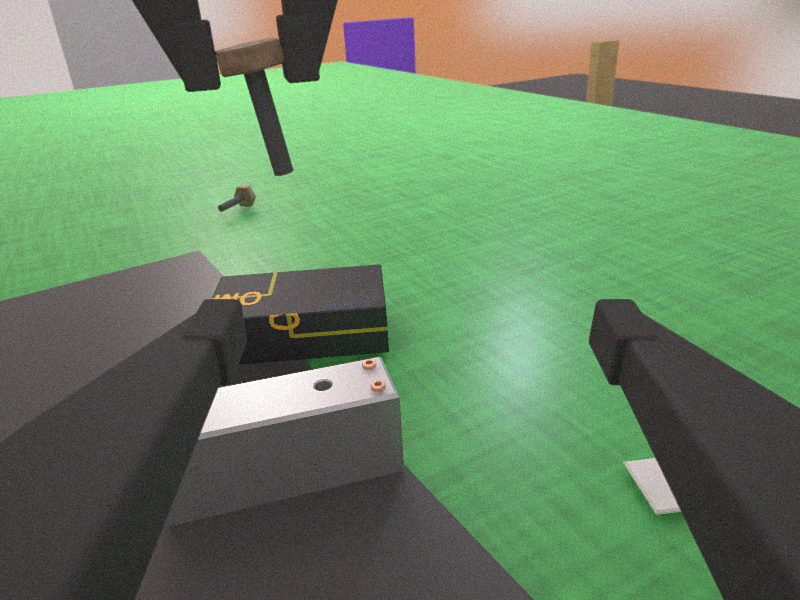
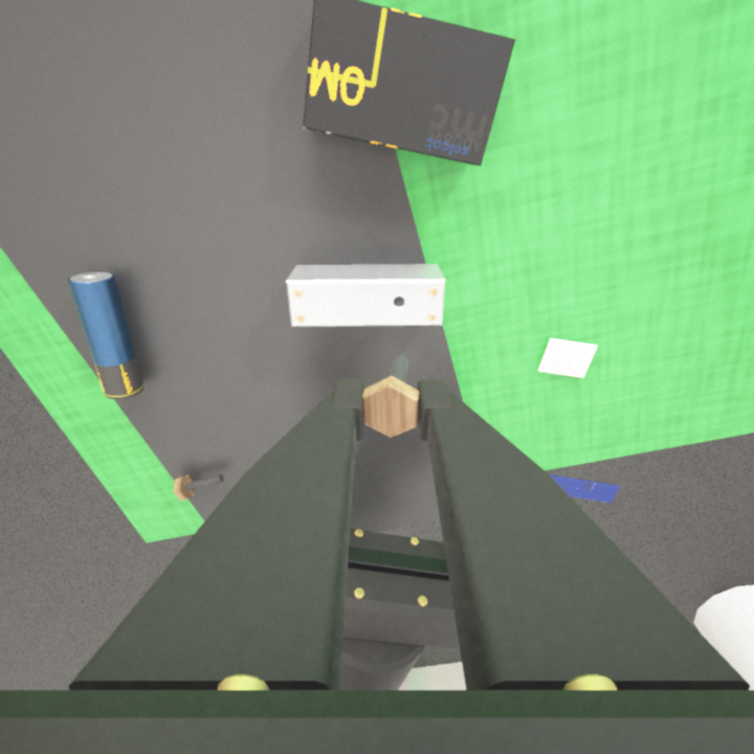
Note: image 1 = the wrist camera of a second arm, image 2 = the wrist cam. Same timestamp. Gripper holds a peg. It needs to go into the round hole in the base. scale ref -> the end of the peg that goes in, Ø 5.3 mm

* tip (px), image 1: [284, 172]
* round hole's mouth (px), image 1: [323, 384]
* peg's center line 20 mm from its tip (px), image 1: [261, 96]
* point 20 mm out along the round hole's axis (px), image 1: [315, 331]
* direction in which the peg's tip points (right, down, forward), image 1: [0.19, 0.85, 0.49]
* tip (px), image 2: [400, 361]
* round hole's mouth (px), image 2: [399, 302]
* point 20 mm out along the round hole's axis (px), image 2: [401, 316]
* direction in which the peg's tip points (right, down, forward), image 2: [0.14, -0.48, 0.87]
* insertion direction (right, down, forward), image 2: [0.00, -0.49, 0.87]
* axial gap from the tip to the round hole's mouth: 69.2 mm
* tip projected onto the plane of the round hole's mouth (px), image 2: [394, 298]
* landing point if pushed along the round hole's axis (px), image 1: [314, 383]
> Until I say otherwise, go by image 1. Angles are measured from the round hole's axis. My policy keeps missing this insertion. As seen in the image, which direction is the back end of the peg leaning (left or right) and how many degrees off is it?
Left, 8 degrees
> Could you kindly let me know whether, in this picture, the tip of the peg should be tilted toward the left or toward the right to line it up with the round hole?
The tip should be tilted toward the left.
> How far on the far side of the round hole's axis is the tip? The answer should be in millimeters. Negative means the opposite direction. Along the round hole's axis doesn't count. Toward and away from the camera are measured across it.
1.7
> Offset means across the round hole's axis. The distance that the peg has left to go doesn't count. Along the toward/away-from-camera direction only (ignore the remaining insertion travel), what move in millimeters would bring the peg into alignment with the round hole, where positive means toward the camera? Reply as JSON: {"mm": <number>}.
{"mm": 1.7}
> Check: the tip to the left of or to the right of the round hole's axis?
left
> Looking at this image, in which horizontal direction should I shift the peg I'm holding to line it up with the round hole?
To the right.
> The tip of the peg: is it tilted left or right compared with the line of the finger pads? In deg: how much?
8° right
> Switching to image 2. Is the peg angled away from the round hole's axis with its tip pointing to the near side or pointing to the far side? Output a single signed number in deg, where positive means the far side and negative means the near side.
1
